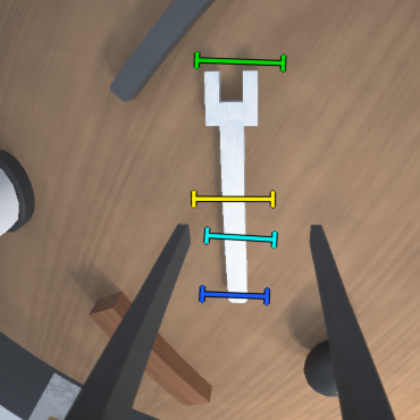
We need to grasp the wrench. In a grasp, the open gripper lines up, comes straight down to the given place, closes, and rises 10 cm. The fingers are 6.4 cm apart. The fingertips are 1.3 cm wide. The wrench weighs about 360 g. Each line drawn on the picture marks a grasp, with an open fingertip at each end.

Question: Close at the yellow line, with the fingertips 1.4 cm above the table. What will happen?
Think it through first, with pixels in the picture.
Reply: Open fingertips: (193, 198) and (272, 199)
Way in: clear.
Between the pads: nothing. They close 0.3 cm short of it.
Answer: The fingers miss it, and close on air.
